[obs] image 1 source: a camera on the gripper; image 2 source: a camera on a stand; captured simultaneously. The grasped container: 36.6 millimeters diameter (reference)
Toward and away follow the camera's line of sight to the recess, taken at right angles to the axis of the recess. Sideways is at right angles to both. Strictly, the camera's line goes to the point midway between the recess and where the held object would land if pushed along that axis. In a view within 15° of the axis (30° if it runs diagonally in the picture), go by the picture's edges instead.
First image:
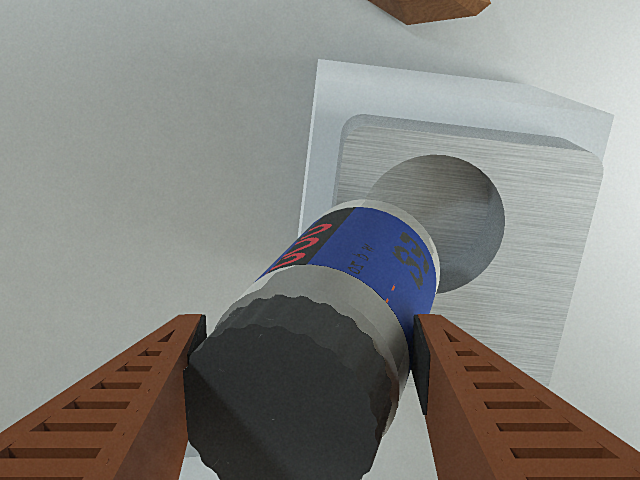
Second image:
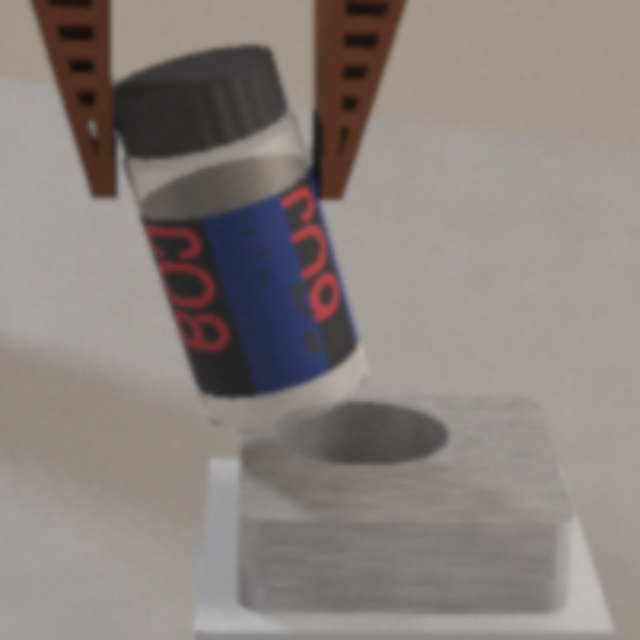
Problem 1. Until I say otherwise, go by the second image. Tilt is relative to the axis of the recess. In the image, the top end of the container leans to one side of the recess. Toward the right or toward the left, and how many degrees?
Toward the left, 16°
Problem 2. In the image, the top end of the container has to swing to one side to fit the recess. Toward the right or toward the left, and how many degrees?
Toward the right, 16°
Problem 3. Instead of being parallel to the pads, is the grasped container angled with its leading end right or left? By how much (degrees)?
right, 17°
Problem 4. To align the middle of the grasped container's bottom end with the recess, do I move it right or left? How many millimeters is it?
right, 16 mm
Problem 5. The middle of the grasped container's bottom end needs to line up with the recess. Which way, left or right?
right
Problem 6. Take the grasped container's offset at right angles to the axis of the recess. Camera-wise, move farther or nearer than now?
Farther
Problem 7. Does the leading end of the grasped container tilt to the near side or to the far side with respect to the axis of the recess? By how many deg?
far side, 3°
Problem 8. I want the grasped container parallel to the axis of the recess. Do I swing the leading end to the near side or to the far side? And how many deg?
near side, 3°
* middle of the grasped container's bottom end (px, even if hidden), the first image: (370, 265)
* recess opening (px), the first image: (431, 226)
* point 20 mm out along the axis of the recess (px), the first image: (444, 251)
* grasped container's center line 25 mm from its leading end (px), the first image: (346, 302)
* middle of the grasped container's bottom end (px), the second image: (288, 398)
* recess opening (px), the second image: (361, 432)
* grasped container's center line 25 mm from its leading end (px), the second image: (256, 294)
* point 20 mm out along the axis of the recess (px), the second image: (363, 348)
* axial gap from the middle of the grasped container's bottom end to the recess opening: 11 mm
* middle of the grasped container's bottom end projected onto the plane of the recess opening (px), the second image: (288, 445)
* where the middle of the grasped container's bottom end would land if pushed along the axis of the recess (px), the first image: (367, 250)
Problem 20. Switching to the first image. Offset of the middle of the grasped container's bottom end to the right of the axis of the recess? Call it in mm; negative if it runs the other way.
-19
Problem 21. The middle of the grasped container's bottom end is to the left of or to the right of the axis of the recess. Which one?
left
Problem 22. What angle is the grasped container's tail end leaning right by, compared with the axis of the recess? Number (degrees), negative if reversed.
-16
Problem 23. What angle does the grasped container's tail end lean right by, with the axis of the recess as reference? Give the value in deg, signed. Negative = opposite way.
-16
